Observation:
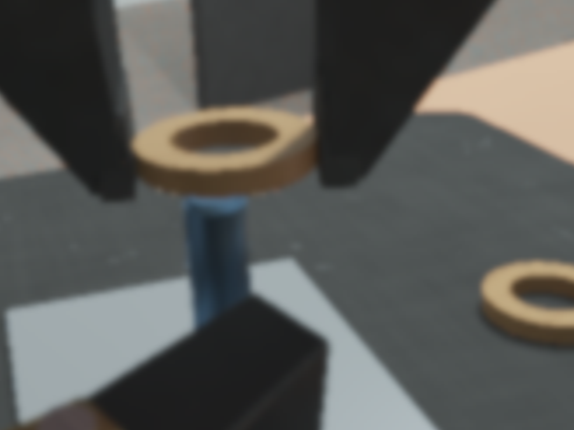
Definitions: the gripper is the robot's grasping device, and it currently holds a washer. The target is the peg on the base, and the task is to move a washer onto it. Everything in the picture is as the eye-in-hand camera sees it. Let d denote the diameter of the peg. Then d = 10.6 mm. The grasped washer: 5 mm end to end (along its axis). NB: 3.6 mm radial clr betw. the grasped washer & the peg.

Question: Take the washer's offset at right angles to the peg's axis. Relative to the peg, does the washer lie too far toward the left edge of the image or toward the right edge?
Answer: It lies too far toward the right edge.

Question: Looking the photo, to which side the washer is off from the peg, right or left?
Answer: Right

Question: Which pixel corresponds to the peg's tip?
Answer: [214, 195]

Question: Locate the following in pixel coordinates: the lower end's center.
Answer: [225, 164]

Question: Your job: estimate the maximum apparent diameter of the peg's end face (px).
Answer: 50 px

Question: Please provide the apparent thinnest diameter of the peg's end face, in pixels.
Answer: 19 px

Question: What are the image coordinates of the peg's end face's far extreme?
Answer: [213, 185]

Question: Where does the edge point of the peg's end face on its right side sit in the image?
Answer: [239, 193]

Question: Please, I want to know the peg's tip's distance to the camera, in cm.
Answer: 14.7 cm

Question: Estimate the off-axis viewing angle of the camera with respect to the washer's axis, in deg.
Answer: 69°

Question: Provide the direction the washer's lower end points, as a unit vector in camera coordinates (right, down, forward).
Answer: [0.09, 0.94, 0.32]

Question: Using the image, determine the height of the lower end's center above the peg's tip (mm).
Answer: 5.2 mm

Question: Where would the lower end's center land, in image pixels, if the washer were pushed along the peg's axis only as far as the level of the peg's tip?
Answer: [227, 193]

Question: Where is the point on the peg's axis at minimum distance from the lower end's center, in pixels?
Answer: [211, 165]

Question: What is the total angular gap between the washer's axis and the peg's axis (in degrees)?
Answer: 0°
